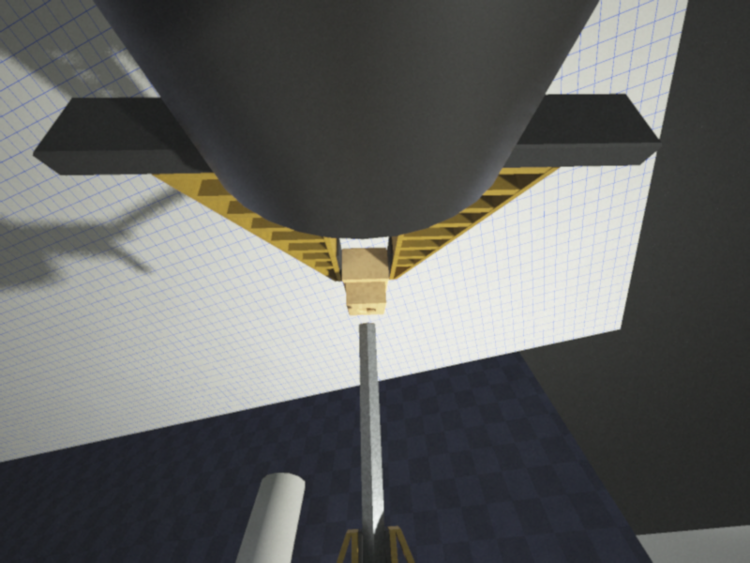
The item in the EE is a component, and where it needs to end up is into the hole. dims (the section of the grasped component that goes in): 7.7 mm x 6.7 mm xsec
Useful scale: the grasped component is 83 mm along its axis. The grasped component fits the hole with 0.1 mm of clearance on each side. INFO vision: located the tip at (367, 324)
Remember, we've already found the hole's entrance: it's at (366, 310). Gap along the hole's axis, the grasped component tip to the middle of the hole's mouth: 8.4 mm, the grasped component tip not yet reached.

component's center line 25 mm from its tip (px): (369, 391)
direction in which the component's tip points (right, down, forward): [-0.04, -0.93, 0.37]
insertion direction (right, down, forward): [-0.04, -0.93, 0.37]
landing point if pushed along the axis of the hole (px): (366, 304)
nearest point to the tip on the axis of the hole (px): (367, 328)
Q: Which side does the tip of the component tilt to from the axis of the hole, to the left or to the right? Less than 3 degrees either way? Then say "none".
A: none
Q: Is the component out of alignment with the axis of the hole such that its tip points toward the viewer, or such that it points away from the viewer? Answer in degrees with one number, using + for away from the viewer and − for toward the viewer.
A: 0
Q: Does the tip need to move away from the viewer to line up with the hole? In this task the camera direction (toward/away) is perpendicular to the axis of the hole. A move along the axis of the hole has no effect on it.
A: yes
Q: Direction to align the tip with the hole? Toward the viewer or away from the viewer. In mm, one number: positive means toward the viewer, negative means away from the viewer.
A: -10.0
